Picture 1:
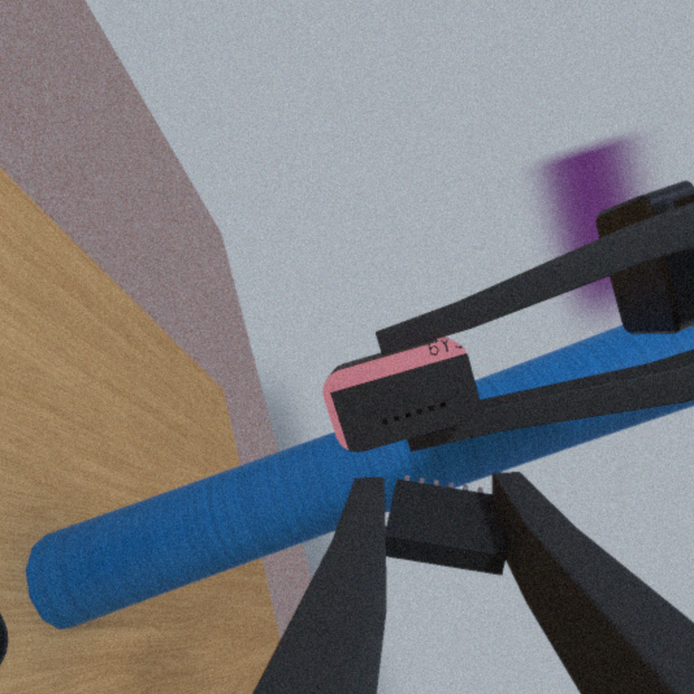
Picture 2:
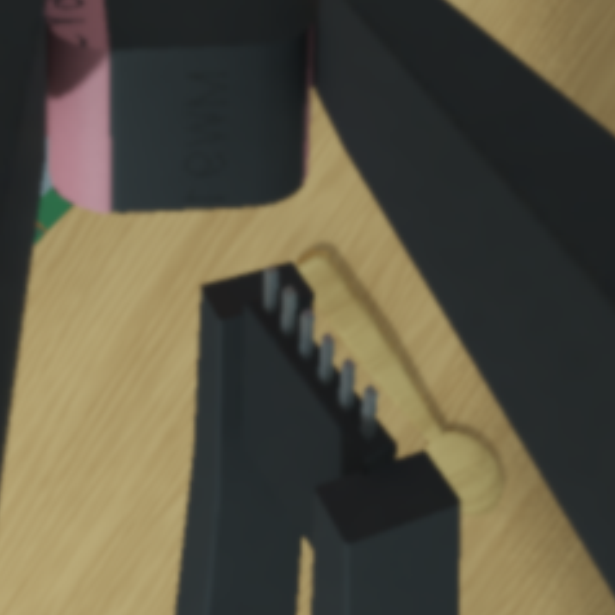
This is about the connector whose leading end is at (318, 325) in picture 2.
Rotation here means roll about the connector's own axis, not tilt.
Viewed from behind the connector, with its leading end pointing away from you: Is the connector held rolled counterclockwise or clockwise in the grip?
clockwise
